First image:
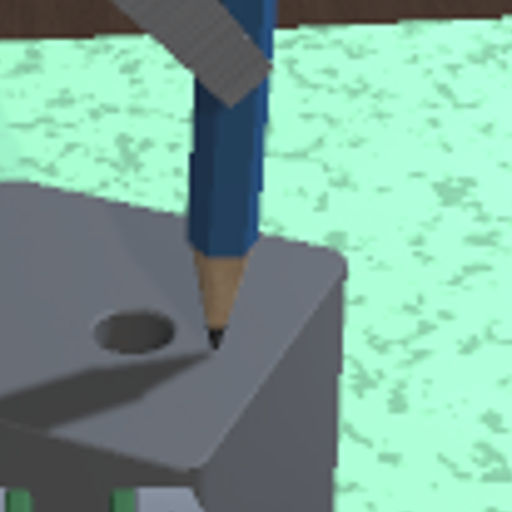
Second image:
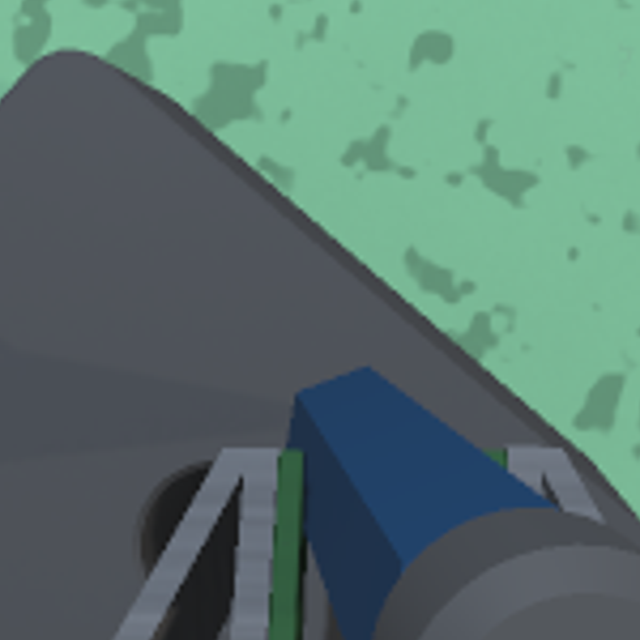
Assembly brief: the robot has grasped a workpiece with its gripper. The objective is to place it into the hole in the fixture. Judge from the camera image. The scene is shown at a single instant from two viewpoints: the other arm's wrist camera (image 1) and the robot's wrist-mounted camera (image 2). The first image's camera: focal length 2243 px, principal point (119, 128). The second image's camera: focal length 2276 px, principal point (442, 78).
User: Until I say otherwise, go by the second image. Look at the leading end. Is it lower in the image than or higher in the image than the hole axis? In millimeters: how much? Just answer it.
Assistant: Higher, 9 mm

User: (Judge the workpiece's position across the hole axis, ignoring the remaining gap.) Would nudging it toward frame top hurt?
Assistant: Yes

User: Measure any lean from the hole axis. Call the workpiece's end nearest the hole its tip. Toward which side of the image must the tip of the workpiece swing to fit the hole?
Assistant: Right

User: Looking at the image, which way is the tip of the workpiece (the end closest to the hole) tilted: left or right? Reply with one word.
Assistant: left

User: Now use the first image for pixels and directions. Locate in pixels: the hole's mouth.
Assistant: (132, 330)

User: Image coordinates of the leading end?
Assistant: (214, 347)

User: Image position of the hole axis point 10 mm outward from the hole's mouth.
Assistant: (132, 264)

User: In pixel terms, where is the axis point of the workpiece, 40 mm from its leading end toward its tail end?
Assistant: (232, 79)

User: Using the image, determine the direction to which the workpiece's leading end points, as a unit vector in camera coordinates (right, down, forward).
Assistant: [-0.03, 0.85, 0.53]

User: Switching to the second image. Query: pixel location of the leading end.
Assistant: (337, 419)

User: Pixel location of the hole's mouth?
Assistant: (218, 546)

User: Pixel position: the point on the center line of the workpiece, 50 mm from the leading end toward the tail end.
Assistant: (403, 505)

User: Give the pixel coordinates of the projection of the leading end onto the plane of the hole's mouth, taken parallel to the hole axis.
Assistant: (337, 418)

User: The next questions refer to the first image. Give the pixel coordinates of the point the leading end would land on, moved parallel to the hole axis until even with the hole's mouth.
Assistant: (214, 352)
